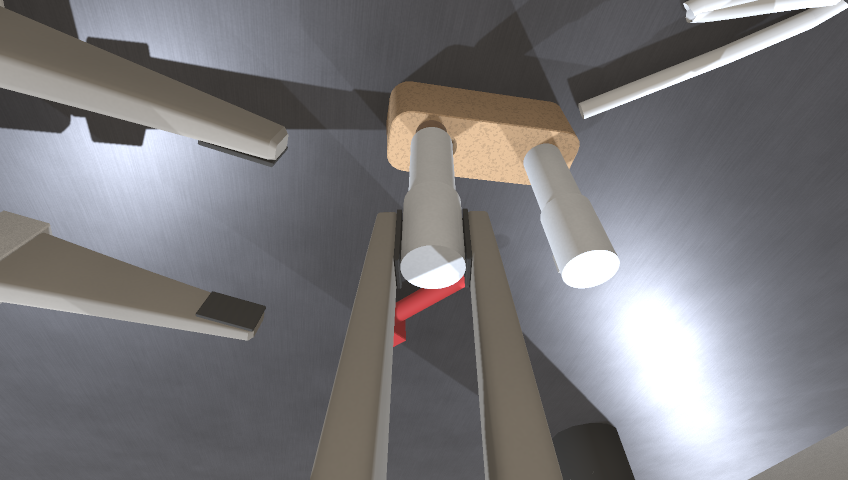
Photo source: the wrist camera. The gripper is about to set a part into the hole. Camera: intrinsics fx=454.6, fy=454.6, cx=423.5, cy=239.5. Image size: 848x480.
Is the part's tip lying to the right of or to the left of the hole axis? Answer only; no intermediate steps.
Left
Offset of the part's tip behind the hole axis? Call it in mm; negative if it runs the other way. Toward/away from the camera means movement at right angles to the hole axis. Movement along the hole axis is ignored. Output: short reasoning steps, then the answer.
Tip at (431, 133), hole at (440, 147)
Gap along the axis ≈ 0.5 mm
Pushed straight in, it lands at (431, 132)
Its miss has a component of 15.6 px toward the viewer
Scale that way ≈ 2.34 px/mm
Offset = 15.6 / 2.34 = 6.7 mm
=> -6.7
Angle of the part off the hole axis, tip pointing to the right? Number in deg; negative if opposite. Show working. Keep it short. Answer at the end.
Tip at (431, 133)
50 mm back along its center line: (432, 227)
If it were straight, that would be at (444, 226)
The difference has a component of 12.1 px to the left
At about 3.51 px/mm, that's 12.1 / 3.51 = 3.4 mm
Its back end leans asin(3.4 / 50) = 4° that way, so its tip points to the right
=> +4
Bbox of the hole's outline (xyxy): [423, 132, 456, 161]
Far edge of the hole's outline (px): (442, 160)
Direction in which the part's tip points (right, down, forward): [0.00, -0.70, 0.71]
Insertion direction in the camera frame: [-0.06, -0.70, 0.72]
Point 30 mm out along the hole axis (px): (448, 197)
